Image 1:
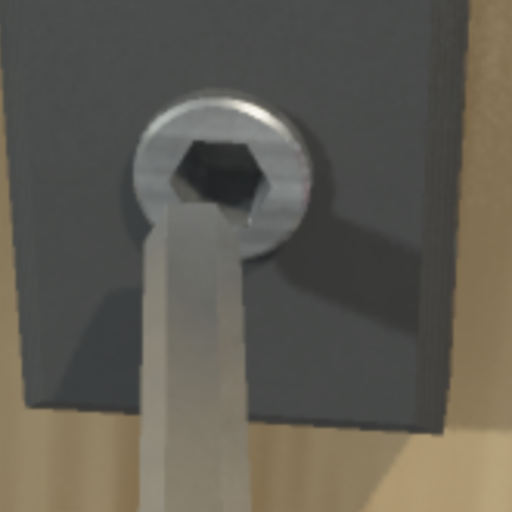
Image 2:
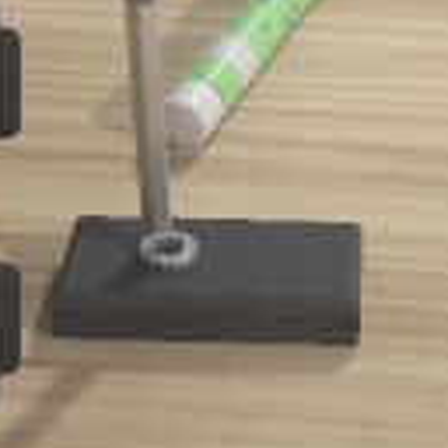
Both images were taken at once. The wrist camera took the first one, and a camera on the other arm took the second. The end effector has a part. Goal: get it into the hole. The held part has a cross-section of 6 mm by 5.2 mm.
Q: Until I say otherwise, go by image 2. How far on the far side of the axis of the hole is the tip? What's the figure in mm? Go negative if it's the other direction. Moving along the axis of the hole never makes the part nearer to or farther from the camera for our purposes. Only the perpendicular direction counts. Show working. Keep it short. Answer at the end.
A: Image 2: tip at (157, 225), hole at (167, 246)
Image 1: tip at (192, 238), hole at (220, 184)
Let g be the gap along the axis, d the offset away from image 2's camera, and s the offset to the right in image 2
s ≈ -1.8 mm
In image 2 it looks 3.9 mm out along the axis: 0.84 g + 0.55 d = 3.9
In image 1 it looks -0.7 mm across the axis (right is positive): -0.92 d - 0.4 s = -0.7
Solving: g = 3.6 mm, d = 1.5 mm
=> 1.5
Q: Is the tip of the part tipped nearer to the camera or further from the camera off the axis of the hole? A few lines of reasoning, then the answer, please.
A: If it were straight, the part would be seen about 58° from end-on
It's seen about 49° from end-on
Its tail end leans 58 - 49 = 9° nearer to the camera, so its tip points further from the camera
=> Further
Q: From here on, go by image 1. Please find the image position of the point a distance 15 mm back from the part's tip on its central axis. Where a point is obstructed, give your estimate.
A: (193, 361)
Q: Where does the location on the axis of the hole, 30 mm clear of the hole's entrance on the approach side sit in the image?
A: (145, 440)
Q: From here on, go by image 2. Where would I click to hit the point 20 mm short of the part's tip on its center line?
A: (151, 141)
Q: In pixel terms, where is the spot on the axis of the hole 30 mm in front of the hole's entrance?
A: (160, 104)
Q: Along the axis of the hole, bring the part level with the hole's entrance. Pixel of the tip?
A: (158, 242)
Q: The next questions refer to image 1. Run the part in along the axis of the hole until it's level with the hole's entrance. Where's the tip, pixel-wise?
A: (200, 211)
